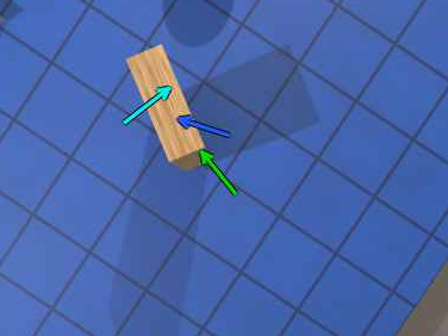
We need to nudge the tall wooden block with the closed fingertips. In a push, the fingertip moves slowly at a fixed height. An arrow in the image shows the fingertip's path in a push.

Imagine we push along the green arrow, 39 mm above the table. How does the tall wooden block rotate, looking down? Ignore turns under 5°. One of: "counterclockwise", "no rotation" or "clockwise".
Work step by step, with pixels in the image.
The push goes from [235, 193] to [202, 152].
In the image, it goes mostly up.
The center of mass is at [175, 120]. Projected to the push's height, it's at [178, 124].
The push's line passes through the center of mass.
Pushing up, through the center of mass, slides it with almost no turn.
Answer: no rotation
